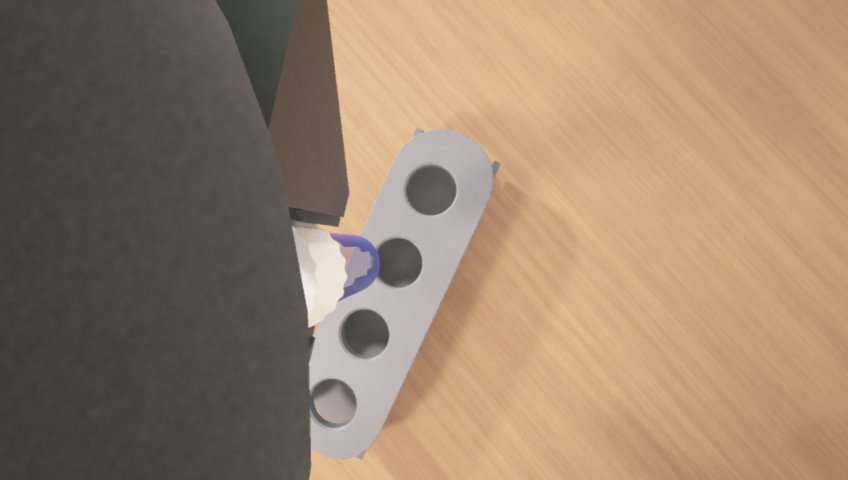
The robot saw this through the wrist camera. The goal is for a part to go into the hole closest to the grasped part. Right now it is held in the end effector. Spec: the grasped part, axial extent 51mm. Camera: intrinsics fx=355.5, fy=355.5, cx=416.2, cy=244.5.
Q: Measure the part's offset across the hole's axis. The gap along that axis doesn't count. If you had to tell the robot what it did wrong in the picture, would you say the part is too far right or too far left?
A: I'd say it's too far left.
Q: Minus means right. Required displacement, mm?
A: -6 mm
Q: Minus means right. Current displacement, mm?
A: 6 mm
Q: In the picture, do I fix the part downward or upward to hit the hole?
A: Fix it downward in the picture.
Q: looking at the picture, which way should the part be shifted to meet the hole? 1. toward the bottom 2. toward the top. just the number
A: 1
